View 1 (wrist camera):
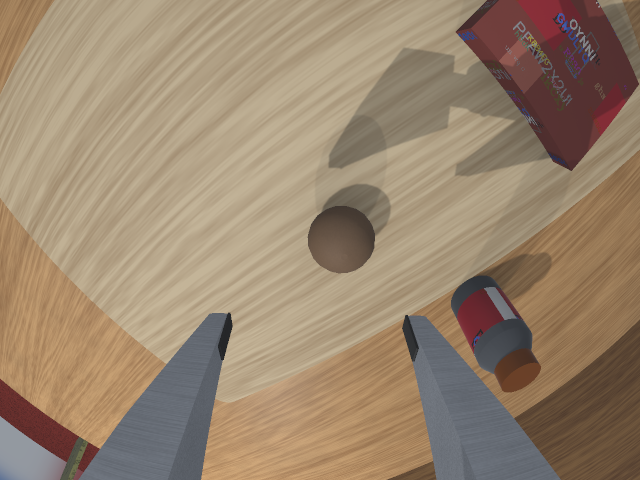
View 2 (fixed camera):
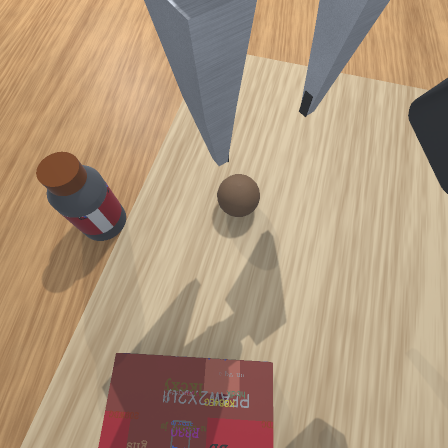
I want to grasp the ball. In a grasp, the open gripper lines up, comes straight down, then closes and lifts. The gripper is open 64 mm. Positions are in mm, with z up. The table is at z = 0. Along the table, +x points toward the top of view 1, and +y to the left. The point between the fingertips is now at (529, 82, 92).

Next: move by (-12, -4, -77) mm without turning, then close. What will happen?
It's held firmly, and lifts cleanly.

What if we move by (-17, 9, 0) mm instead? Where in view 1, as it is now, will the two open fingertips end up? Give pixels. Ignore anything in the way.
(216, 349) and (374, 353)

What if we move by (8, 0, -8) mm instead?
(232, 288) and (402, 290)

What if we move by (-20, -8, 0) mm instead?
(258, 355) and (413, 354)

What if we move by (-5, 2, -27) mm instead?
(241, 286) and (384, 289)

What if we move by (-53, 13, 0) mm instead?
(225, 398) and (358, 402)

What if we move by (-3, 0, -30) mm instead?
(245, 280) and (388, 282)

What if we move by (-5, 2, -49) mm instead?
(248, 260) and (375, 262)

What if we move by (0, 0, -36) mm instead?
(247, 266) and (386, 268)
